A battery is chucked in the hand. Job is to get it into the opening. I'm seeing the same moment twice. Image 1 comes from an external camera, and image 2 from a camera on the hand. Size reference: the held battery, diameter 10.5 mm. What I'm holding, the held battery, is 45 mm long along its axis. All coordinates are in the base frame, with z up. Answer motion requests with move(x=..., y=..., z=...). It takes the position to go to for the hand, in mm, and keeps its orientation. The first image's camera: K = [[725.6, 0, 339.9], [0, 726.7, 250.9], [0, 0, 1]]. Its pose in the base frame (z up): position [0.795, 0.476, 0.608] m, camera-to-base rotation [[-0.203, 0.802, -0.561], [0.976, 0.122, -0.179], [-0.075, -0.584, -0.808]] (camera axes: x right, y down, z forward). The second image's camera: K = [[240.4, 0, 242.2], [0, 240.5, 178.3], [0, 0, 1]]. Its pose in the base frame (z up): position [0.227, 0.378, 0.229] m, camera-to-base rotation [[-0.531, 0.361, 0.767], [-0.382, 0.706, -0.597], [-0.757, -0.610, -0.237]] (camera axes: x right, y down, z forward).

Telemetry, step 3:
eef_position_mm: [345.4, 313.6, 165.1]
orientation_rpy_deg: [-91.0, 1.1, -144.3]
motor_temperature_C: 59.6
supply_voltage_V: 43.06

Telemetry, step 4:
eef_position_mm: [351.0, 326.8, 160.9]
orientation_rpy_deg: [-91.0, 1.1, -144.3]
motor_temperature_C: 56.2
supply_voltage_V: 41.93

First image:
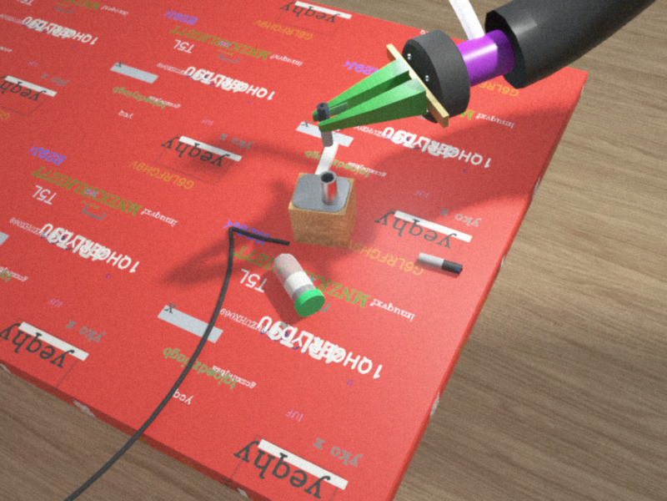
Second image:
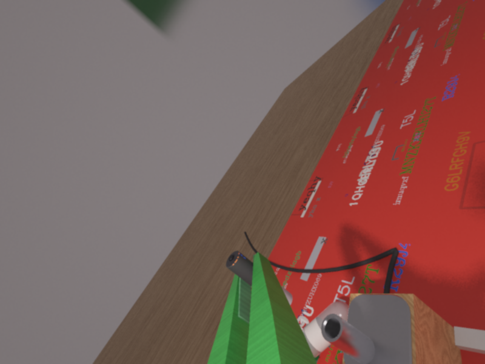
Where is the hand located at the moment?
[351.0, 326.8, 160.9]

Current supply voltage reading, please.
41.93 V

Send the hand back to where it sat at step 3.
move(x=345.4, y=313.6, z=165.1)

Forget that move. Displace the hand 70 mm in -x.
move(x=281.0, y=326.8, z=160.9)

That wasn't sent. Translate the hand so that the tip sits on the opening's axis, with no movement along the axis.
move(x=354.0, y=322.9, z=160.9)
